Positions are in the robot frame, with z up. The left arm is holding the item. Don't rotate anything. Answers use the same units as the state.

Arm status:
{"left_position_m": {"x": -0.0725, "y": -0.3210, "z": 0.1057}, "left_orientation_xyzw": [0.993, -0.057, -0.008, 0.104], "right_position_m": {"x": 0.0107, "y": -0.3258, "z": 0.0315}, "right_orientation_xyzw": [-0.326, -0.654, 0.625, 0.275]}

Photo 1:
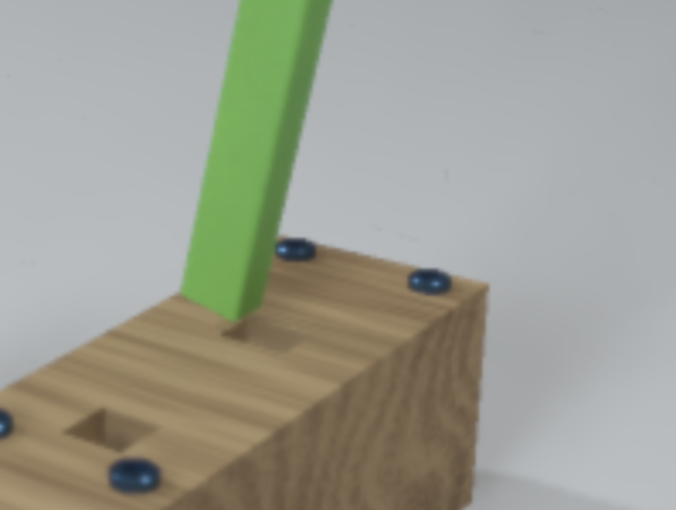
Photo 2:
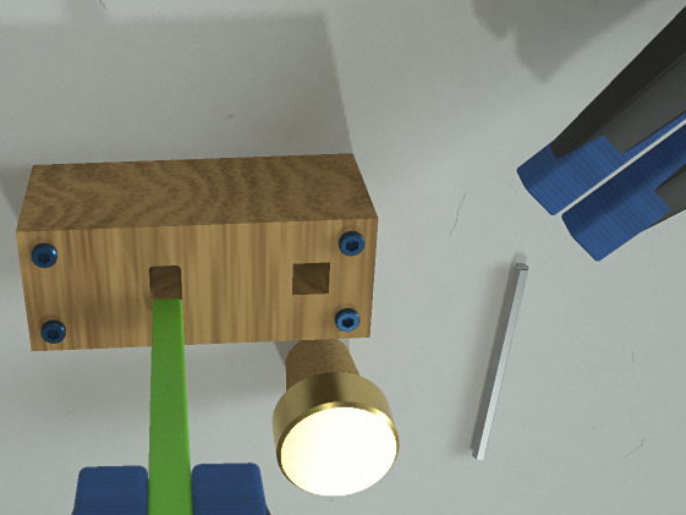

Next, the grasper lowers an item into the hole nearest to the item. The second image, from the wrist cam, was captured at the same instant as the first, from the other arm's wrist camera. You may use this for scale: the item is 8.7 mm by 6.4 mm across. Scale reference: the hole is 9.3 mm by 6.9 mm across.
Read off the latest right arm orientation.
[-0.326, -0.654, 0.625, 0.275]
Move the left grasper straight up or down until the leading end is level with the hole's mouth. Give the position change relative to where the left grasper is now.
{"x": 0.0000, "y": 0.0000, "z": -0.0029}
